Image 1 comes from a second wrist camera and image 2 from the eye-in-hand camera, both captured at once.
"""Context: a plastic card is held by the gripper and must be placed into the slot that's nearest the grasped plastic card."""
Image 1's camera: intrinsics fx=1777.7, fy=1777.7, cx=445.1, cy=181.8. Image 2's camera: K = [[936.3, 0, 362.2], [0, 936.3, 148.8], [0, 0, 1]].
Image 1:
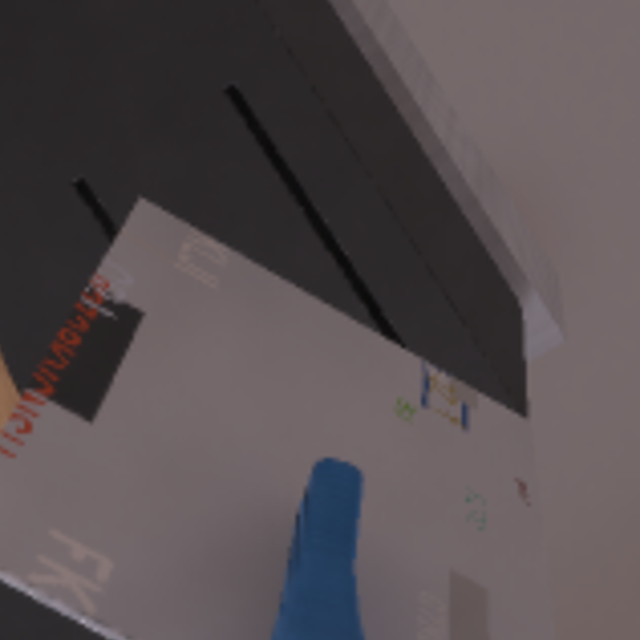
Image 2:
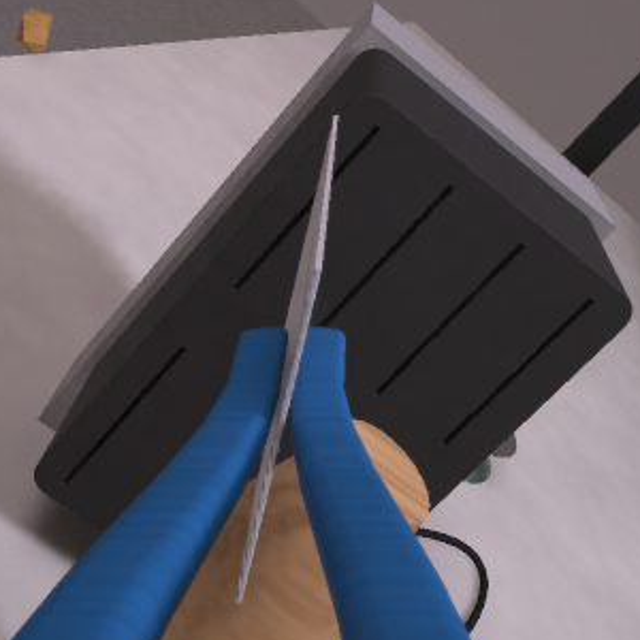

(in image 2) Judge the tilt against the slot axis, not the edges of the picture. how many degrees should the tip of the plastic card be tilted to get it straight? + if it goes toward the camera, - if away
+3°
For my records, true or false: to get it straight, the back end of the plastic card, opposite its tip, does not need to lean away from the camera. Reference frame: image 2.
False
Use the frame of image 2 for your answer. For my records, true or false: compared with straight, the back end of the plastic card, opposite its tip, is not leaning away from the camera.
True
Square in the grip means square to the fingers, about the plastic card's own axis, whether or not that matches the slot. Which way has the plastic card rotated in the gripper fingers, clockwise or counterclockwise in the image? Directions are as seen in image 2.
Clockwise
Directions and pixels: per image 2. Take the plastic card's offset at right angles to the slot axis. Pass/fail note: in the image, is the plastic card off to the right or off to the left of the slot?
Off to the right
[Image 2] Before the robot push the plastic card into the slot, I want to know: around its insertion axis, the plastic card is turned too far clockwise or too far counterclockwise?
Too far counterclockwise
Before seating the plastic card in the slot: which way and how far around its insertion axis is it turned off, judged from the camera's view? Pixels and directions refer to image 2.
counterclockwise 26°
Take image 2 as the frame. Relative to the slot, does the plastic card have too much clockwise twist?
No.
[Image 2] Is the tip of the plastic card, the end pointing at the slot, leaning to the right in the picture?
No
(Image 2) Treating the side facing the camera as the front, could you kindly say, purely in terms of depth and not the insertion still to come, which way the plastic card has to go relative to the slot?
Toward the back
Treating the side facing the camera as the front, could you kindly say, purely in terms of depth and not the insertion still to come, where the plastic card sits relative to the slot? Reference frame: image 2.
In front of it
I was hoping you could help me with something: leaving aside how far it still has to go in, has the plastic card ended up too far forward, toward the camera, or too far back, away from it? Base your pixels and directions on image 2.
forward
